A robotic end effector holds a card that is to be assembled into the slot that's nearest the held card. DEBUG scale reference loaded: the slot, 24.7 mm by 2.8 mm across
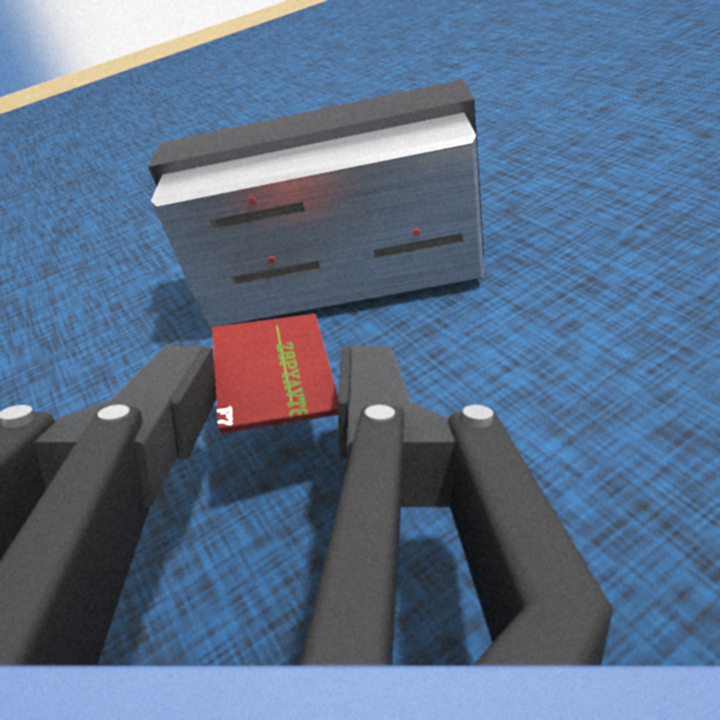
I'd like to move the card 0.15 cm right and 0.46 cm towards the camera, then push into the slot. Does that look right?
No. That move goes the wrong way. Swing the card's tail end 9 degrees left, pivoting on its leading end. Twist it 11 degrees counterclockwise, as seen from its tail end. Move the card 0.15 cm right and 0.46 cm away from the camera. Then push it straight in.
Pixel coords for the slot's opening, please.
(275, 273)
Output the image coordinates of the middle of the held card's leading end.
(264, 323)
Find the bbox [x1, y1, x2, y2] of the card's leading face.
[211, 313, 315, 333]
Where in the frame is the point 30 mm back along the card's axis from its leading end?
(280, 414)
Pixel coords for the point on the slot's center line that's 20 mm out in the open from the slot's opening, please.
(271, 316)
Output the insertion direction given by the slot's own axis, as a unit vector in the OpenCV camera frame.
[-0.05, -0.65, 0.76]
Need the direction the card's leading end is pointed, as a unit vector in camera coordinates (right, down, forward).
[-0.22, -0.64, 0.74]
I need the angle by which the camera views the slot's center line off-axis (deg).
33 degrees
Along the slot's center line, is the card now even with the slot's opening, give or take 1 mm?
no
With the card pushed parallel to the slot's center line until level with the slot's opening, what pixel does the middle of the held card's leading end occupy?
(271, 257)
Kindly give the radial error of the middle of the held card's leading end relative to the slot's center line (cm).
0.49 cm
